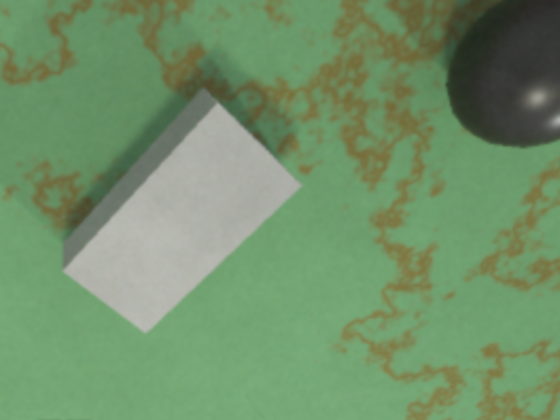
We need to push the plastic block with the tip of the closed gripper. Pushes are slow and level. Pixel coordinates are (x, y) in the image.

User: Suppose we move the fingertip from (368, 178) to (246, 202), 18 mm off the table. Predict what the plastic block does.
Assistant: It slides, and turns counterclockwise by about 15° (seen from above).
